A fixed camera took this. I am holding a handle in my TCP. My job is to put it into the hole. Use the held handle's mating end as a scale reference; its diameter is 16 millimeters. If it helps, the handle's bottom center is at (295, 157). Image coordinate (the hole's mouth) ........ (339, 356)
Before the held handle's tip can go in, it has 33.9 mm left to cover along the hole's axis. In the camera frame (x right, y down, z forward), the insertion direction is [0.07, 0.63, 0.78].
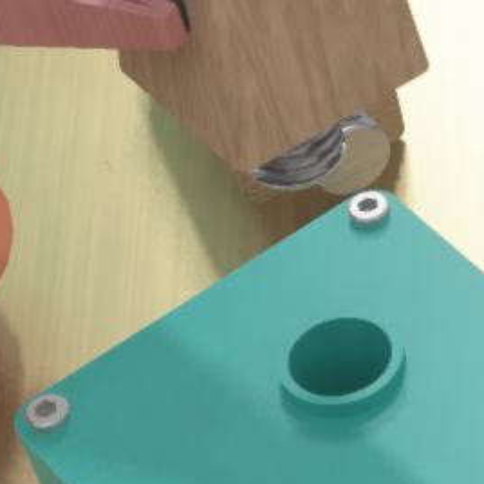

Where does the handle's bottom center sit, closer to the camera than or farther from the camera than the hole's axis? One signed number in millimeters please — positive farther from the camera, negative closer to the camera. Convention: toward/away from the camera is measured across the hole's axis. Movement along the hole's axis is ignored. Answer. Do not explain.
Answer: 9.9
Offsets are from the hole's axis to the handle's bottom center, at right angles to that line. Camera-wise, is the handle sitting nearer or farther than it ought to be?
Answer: farther
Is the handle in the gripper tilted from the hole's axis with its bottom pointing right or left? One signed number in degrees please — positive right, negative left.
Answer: -2
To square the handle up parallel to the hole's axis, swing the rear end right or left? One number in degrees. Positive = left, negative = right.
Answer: 2
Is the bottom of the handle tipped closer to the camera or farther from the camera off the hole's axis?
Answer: Closer
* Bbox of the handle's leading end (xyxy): [247, 126, 343, 190]
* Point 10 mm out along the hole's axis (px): (327, 313)
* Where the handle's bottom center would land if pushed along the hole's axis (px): (338, 310)
